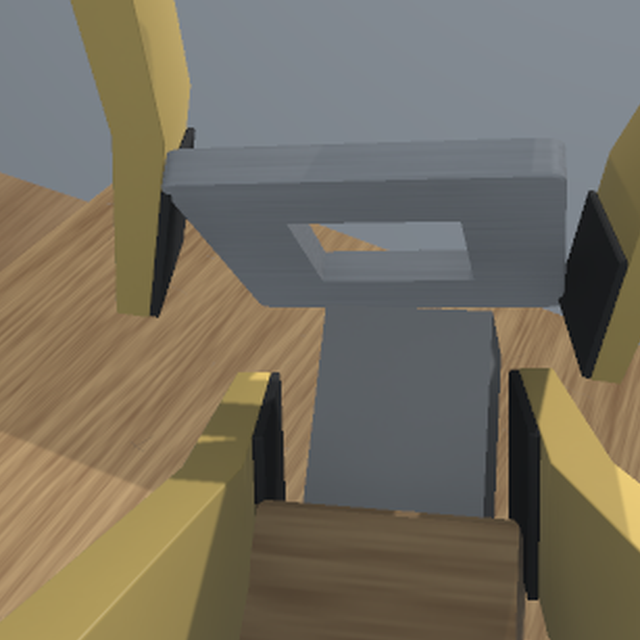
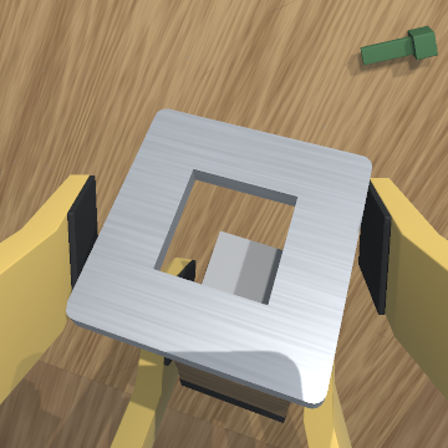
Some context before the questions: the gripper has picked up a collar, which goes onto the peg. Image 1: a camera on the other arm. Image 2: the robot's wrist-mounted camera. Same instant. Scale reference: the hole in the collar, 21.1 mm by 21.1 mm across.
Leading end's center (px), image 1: (385, 253)
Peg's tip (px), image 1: (418, 331)
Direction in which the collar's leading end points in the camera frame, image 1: [-0.05, 0.91, -0.41]
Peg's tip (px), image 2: (250, 287)
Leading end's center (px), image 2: (228, 241)
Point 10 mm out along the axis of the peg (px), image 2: (251, 269)
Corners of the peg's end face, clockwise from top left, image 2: (220, 230), (308, 257), (284, 352), (189, 319)
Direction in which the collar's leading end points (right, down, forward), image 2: [0.07, 0.62, 0.78]
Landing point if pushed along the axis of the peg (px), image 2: (229, 262)
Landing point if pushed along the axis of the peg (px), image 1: (378, 337)
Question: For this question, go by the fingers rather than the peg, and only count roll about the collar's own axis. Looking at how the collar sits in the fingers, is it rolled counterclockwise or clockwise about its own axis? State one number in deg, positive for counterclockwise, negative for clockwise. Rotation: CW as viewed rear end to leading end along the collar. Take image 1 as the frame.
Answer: -18
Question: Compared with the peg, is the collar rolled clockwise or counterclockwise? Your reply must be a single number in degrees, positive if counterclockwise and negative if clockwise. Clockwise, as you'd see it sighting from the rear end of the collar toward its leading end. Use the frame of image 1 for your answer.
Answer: 0
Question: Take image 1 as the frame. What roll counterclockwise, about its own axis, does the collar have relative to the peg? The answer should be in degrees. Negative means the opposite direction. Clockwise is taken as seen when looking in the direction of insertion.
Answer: 0
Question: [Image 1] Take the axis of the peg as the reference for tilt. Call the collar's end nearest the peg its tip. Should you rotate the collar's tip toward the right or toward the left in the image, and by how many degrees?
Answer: Toward the left, 3°
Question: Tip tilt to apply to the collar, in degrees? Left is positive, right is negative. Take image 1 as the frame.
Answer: +3°
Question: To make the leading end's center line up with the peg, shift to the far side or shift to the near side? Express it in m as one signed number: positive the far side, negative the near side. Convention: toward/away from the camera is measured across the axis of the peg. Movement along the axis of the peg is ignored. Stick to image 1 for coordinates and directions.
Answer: -0.0044
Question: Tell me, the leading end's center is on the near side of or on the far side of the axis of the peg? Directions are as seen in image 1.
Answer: Far side
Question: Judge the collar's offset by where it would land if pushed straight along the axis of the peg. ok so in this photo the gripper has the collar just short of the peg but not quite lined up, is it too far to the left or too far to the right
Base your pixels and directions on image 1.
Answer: too far to the left
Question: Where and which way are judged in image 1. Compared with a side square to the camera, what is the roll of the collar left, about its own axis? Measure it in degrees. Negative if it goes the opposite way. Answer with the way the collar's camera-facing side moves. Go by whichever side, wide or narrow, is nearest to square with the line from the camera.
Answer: +10
